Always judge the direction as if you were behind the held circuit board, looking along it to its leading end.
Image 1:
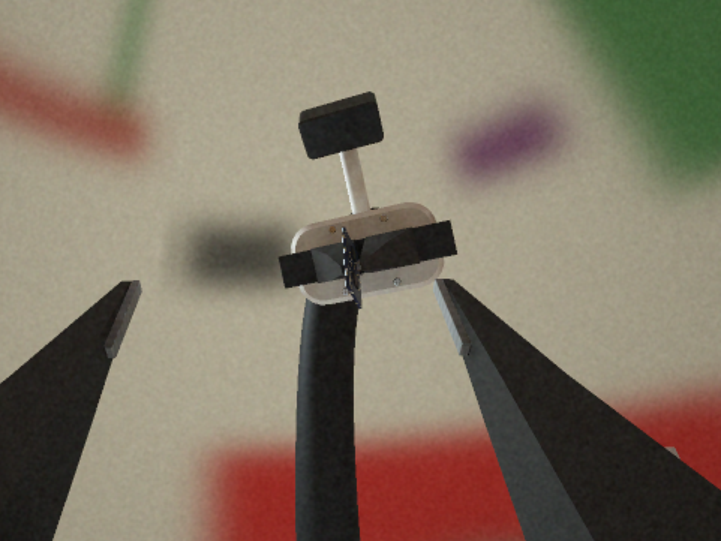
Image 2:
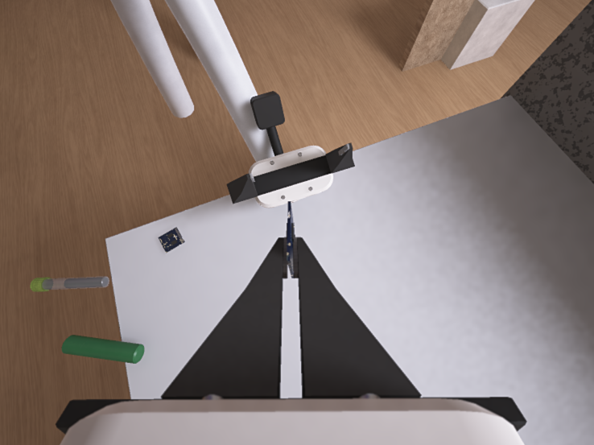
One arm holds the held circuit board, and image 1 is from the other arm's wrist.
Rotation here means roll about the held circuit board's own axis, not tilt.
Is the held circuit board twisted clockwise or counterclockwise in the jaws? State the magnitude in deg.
4° counterclockwise
